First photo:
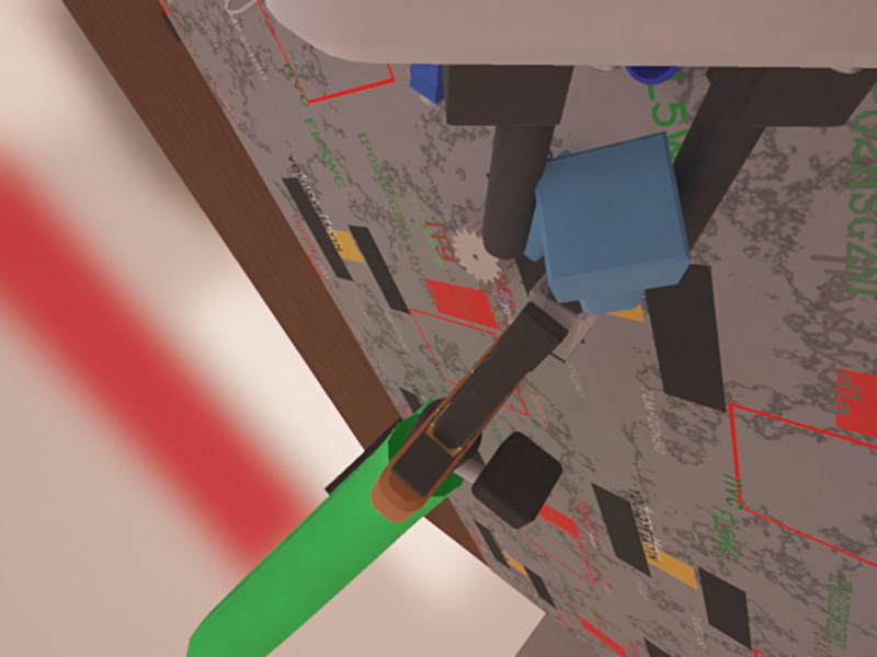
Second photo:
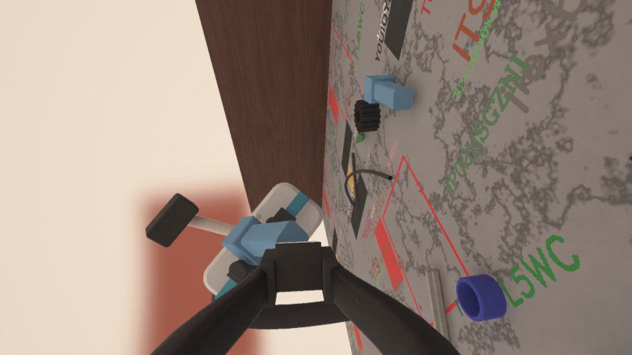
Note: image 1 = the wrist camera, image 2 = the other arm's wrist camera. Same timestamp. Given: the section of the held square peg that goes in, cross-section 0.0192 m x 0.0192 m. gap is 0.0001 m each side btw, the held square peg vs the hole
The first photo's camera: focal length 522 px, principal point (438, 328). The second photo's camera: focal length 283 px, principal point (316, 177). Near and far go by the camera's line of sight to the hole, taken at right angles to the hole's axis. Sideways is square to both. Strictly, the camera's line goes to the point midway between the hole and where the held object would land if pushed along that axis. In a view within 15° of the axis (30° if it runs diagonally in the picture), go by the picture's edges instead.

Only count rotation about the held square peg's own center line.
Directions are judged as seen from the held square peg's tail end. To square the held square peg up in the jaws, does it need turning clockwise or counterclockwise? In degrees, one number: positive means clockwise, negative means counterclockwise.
5
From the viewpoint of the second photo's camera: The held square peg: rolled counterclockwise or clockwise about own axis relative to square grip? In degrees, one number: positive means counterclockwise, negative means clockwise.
-5
